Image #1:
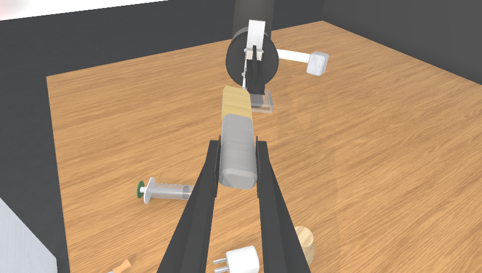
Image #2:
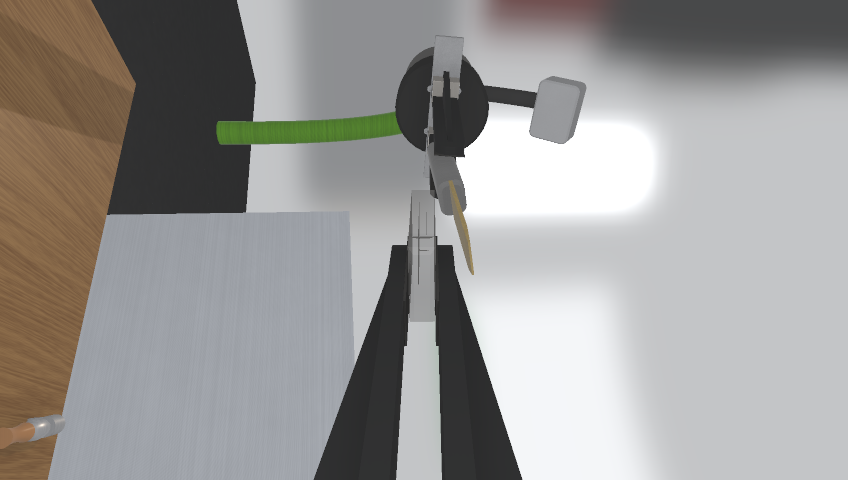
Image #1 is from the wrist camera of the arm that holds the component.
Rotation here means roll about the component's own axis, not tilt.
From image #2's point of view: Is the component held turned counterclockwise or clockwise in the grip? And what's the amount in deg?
Counterclockwise, 14 deg
